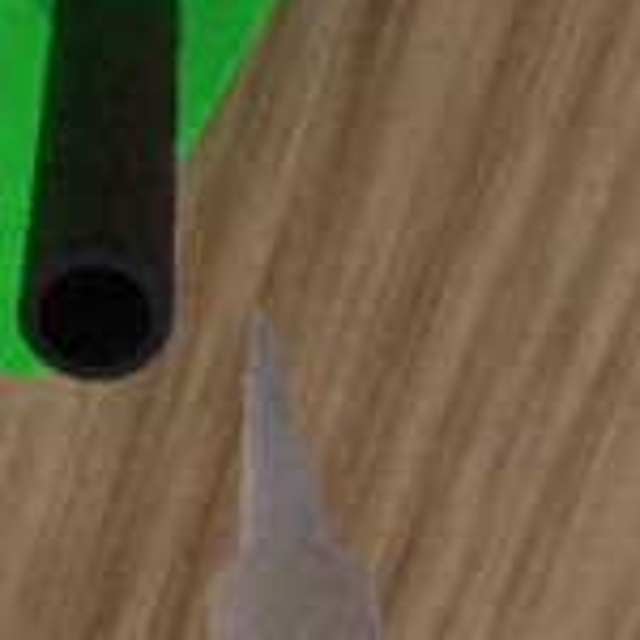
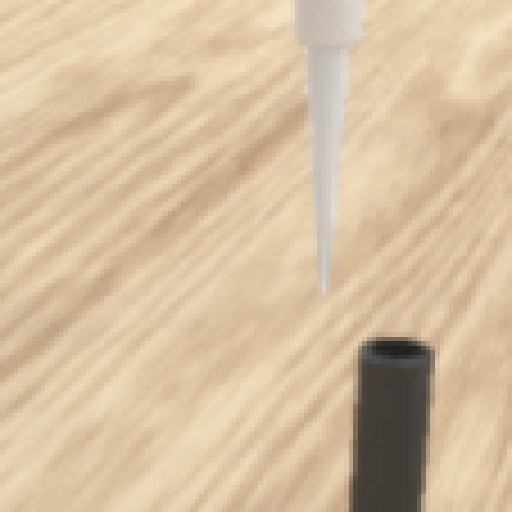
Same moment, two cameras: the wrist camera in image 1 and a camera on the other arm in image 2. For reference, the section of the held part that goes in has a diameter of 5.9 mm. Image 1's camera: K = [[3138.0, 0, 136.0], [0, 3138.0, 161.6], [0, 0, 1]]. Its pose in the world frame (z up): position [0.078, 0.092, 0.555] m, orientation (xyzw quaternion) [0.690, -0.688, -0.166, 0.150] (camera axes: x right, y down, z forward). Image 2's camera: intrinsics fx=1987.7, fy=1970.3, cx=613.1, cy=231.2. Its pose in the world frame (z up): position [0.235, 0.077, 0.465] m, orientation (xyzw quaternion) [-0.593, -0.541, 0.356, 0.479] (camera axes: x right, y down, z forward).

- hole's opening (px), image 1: (95, 316)
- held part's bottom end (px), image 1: (257, 313)
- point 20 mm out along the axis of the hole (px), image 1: (84, 470)
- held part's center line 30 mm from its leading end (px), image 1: (285, 553)
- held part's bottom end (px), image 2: (323, 293)
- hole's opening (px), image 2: (397, 348)
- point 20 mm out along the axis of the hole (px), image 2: (406, 213)
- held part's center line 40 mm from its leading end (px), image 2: (327, 4)
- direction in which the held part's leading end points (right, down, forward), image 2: [-0.06, 0.94, 0.33]
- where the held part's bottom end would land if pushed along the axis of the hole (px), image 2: (319, 360)
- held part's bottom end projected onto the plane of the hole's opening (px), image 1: (255, 244)
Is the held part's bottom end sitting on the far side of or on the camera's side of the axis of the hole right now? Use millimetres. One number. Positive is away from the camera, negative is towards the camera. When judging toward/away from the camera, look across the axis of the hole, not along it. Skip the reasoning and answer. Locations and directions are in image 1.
-5.9
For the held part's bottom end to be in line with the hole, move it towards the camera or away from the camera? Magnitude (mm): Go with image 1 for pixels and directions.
away, 5.9 mm
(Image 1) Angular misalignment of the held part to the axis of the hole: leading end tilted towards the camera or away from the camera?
away
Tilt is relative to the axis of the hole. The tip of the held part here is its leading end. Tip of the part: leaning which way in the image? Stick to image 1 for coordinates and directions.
Left
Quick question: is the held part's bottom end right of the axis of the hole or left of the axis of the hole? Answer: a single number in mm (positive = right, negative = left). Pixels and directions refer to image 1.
10.8
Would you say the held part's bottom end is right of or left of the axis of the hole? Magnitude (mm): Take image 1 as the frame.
right, 10.8 mm
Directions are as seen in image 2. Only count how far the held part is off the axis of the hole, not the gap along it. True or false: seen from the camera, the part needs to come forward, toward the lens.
False
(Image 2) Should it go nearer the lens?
No
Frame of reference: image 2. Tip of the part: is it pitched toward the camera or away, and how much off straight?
Away, 2°
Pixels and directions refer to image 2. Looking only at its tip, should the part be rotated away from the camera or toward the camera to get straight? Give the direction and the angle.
Toward the camera, 2°
